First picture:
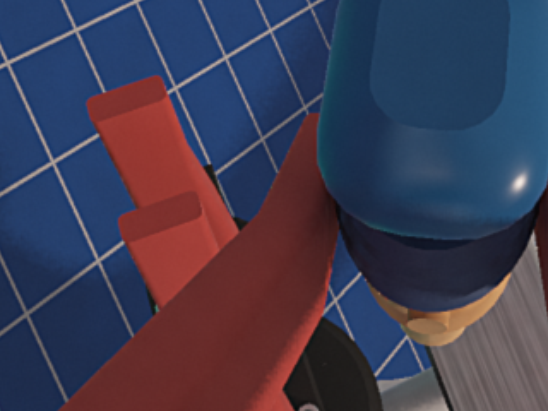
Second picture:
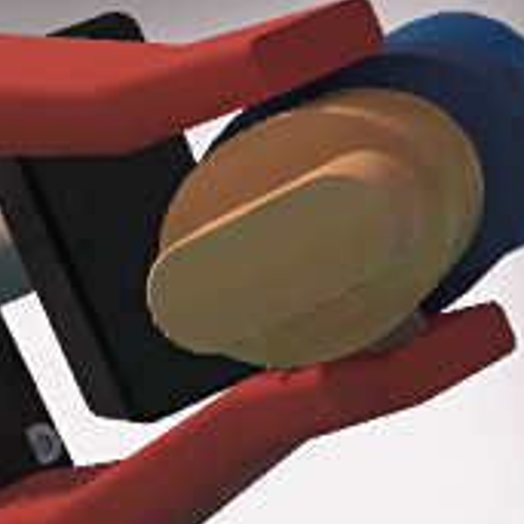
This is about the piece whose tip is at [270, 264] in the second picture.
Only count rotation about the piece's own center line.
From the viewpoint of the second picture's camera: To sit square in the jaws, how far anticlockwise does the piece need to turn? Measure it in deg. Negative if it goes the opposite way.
-4.4
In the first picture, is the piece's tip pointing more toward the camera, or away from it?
away
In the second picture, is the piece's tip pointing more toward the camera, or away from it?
toward
